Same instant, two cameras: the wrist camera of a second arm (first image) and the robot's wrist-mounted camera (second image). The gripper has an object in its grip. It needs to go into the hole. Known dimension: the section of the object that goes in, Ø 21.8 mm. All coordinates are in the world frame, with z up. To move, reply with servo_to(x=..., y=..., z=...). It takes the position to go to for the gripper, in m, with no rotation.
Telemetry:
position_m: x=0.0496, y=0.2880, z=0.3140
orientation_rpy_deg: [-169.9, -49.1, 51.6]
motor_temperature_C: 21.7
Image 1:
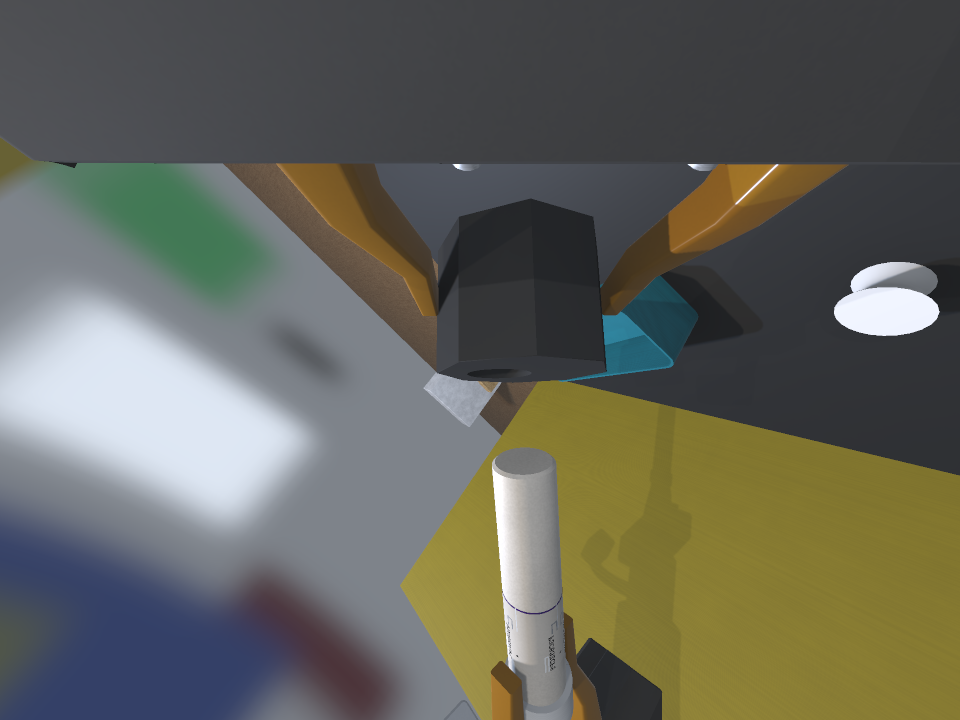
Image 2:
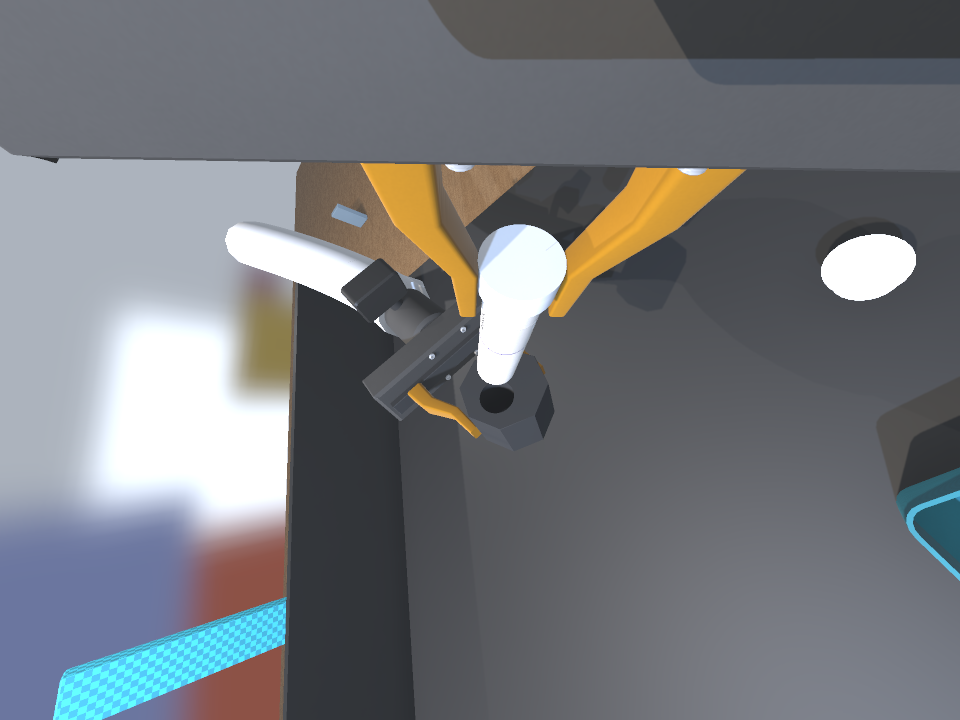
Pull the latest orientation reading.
[-169.9, -49.1, 51.6]
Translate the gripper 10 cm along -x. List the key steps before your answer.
Now at x=0.0496, y=0.2880, z=0.3140
Move by x=-0.1000, y=0.0000, z=0.0000
x: 0.0496 - 0.1000 = -0.0504
y: 0.2880 + 0.0000 = 0.2880
z: 0.3140 + 0.0000 = 0.3140
So: servo_to(x=-0.0504, y=0.2880, z=0.3140)
